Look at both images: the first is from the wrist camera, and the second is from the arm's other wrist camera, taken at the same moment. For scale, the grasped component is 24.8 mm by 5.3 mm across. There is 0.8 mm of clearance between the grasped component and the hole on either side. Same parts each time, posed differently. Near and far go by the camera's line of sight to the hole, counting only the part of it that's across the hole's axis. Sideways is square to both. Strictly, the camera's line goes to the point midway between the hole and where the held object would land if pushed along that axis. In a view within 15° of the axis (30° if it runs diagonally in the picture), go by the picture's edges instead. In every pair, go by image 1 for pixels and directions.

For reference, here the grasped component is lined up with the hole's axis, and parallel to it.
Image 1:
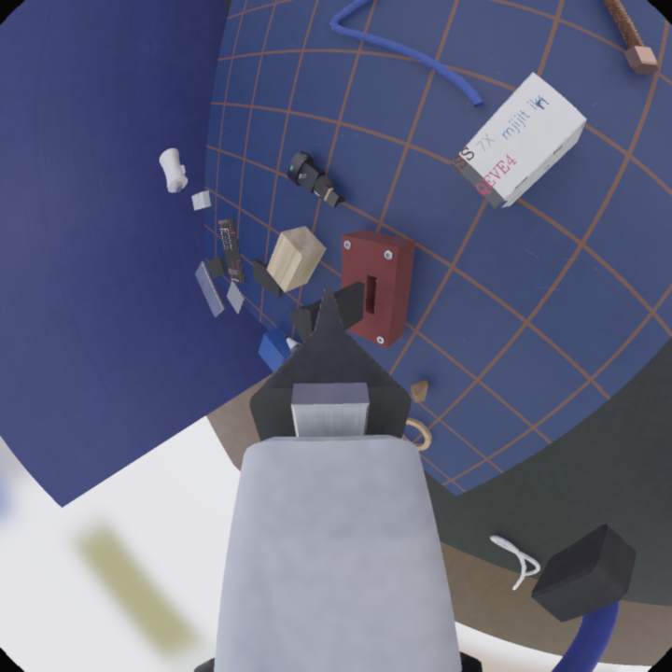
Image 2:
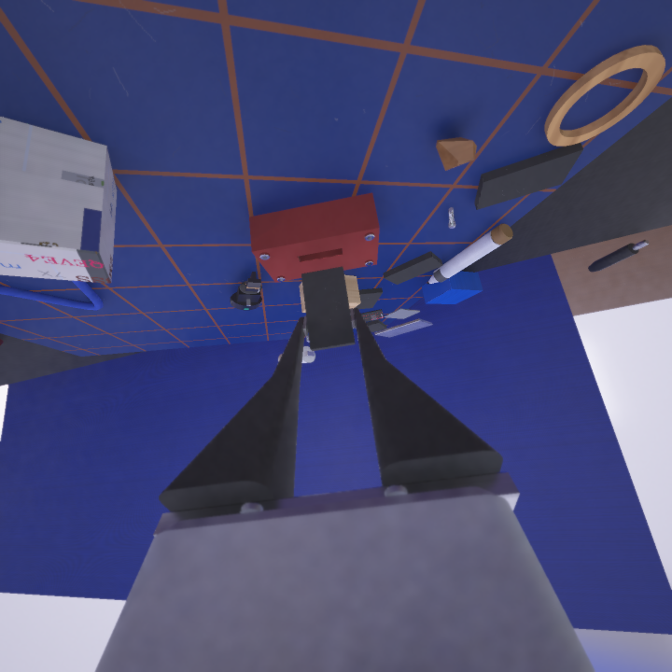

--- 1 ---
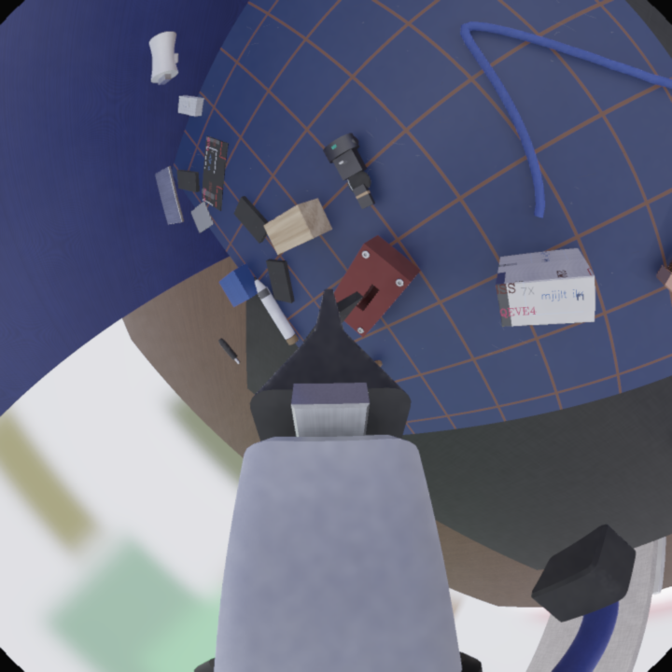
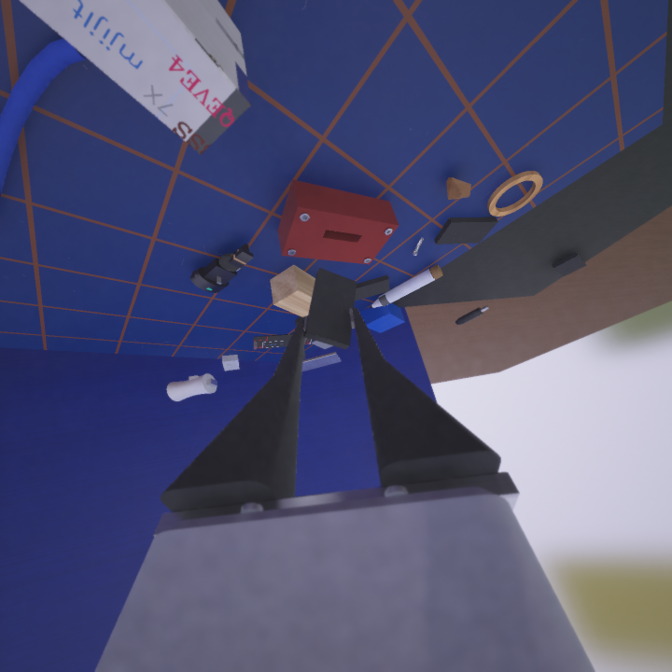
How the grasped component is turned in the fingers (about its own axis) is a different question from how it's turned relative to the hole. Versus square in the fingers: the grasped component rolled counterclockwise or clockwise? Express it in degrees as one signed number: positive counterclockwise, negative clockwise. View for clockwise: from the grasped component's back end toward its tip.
-31
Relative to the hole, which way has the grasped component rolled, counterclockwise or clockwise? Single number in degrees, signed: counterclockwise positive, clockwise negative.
0
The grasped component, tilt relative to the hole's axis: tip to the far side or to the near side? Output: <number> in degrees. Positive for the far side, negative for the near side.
20
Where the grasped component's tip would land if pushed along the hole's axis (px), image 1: (371, 287)

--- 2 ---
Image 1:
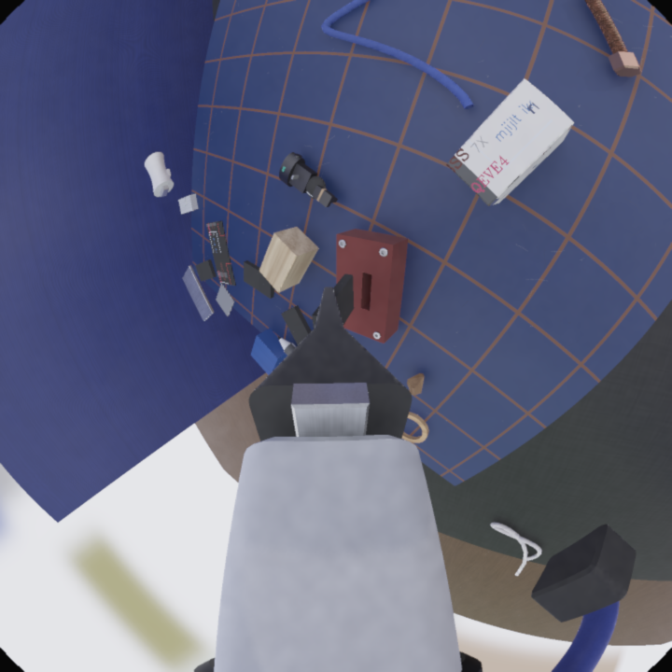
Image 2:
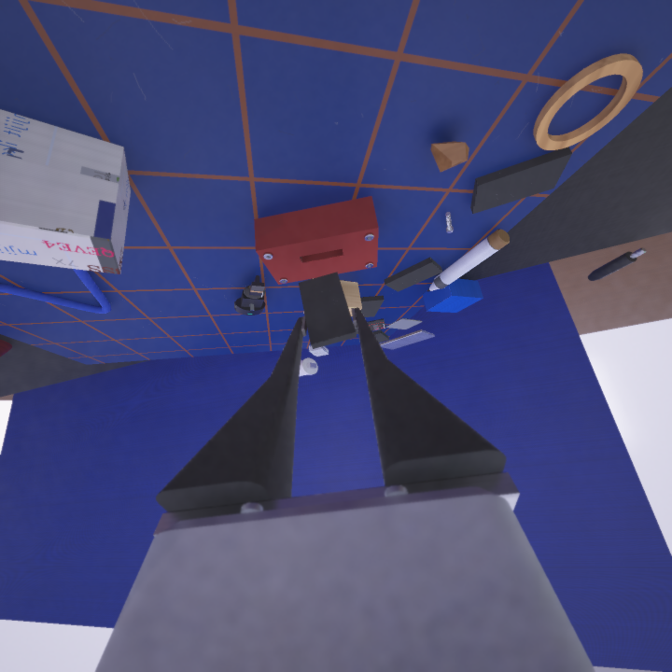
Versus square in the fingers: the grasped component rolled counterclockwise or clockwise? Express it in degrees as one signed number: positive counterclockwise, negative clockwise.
1
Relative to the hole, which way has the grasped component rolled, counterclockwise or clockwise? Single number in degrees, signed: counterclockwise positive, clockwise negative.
0
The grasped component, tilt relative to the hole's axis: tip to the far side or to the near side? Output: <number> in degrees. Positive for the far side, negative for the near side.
6
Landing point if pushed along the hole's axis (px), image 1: (361, 284)

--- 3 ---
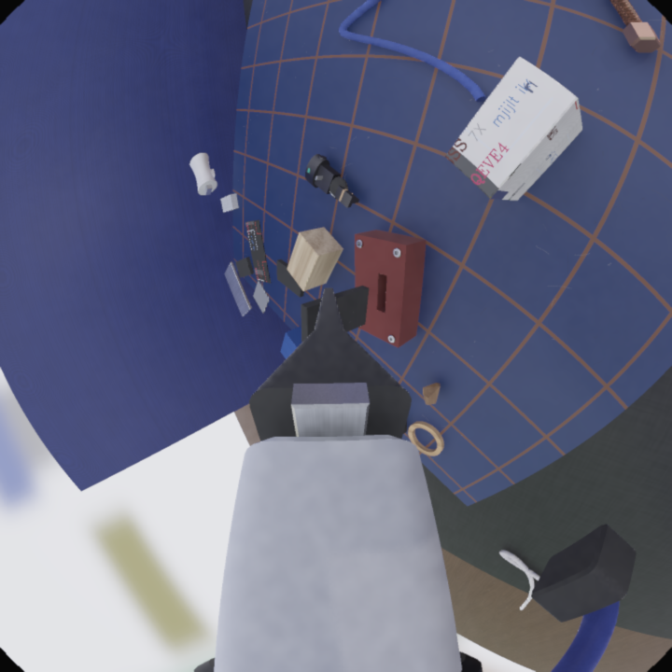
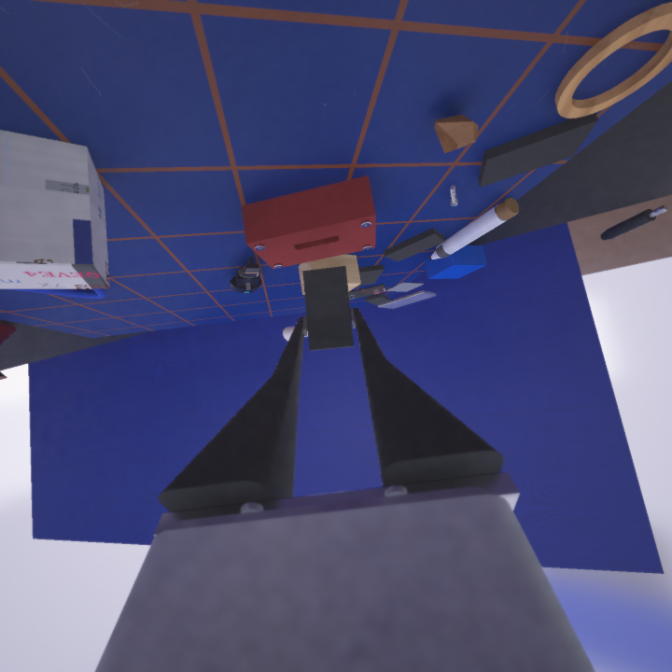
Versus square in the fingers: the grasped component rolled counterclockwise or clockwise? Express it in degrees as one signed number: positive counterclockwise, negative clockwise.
0
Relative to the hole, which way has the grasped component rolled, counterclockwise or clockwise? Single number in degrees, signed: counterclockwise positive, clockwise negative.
-3
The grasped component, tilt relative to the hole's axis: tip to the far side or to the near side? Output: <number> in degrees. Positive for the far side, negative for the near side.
2
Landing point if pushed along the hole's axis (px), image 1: (381, 297)
